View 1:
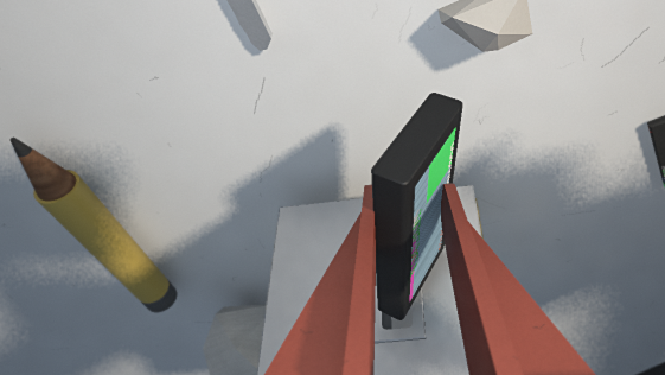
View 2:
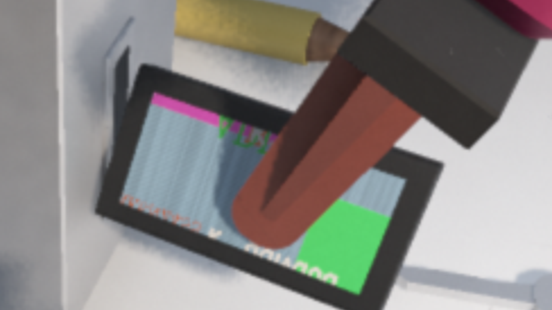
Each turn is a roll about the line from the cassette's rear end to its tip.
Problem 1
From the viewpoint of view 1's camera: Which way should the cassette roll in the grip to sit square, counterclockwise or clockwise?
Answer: counterclockwise

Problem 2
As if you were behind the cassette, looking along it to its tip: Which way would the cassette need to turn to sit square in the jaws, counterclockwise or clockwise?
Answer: counterclockwise

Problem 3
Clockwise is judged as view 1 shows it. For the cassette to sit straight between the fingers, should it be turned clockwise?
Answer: no

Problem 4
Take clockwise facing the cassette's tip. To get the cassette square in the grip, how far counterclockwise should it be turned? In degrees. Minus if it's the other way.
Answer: -29
